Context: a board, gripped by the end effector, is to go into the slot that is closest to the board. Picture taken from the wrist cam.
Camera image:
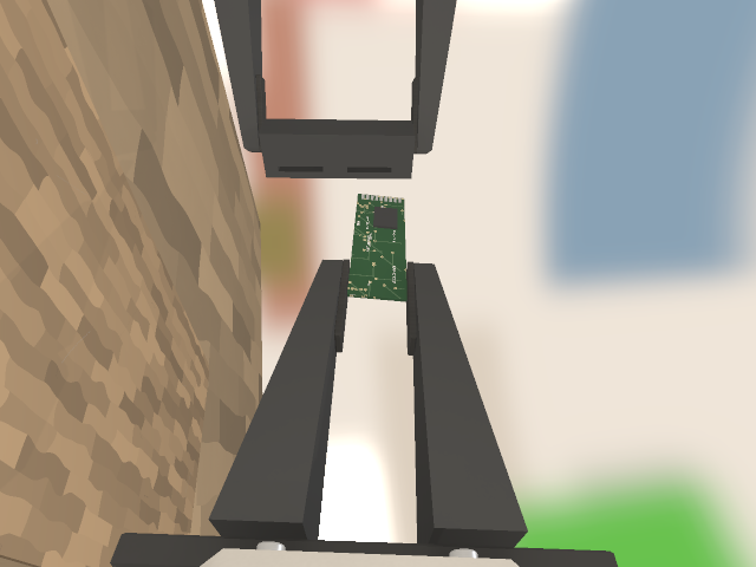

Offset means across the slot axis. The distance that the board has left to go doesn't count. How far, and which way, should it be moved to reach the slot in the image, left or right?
5 mm left

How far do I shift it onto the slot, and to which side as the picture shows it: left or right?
5 mm to the left

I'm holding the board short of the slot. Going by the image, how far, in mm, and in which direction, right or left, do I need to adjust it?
5 mm, left

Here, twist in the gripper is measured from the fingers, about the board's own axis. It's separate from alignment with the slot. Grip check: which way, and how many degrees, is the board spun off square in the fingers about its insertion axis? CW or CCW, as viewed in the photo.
CW 4.2°

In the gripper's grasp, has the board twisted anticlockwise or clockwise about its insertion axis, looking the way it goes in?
Clockwise

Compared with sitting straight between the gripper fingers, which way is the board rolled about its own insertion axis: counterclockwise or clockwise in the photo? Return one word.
clockwise

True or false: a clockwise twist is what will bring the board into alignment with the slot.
False

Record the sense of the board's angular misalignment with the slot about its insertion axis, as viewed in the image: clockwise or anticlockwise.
clockwise

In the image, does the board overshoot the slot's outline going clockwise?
Yes.

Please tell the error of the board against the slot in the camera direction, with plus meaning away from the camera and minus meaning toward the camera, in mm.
-2 mm

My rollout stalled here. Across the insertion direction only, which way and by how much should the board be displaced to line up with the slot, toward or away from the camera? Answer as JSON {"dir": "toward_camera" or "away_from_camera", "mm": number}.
{"dir": "away_from_camera", "mm": 2}

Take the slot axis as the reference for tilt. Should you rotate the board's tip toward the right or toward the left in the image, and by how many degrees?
Toward the left, 3.2°
